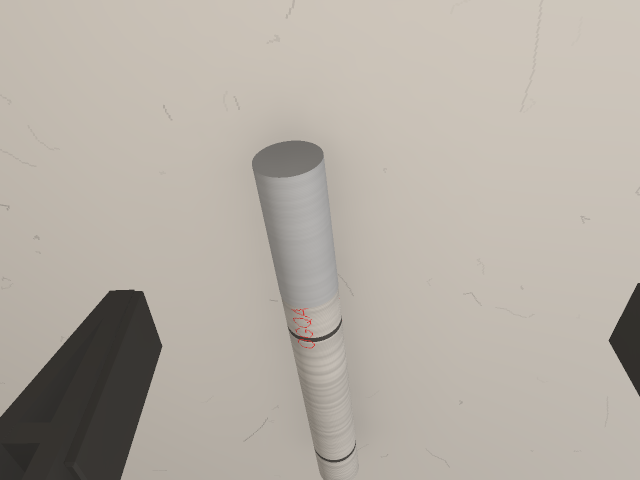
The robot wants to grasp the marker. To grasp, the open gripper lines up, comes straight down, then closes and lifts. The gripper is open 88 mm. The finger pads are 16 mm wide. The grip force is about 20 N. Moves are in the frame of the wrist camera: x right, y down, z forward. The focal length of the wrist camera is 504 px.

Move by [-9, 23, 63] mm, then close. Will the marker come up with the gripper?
Yes

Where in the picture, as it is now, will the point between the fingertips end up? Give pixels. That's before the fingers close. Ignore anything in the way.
[331, 357]

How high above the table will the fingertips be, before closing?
7 mm
